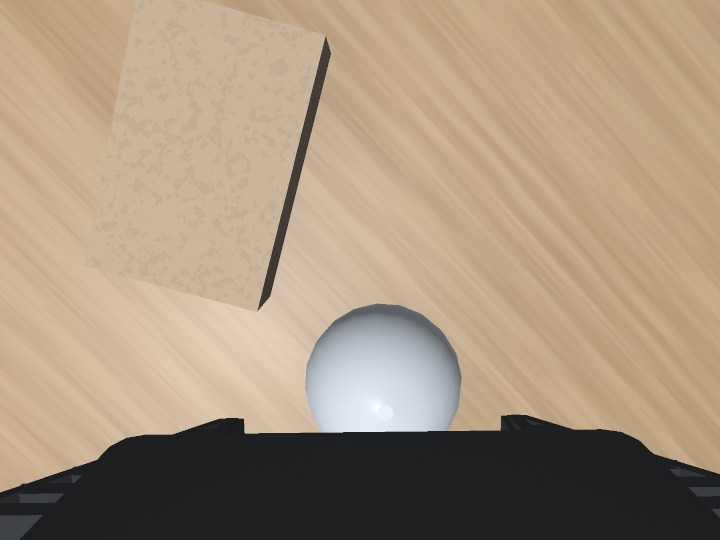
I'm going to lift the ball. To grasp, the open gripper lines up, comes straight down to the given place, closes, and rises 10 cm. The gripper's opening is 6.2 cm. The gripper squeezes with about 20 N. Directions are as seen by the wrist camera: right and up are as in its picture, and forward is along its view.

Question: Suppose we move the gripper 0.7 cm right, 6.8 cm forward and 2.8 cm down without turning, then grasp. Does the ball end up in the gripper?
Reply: No.

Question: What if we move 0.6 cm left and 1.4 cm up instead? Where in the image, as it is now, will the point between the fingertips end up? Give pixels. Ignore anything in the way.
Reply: (349, 372)

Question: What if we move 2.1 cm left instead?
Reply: (285, 430)
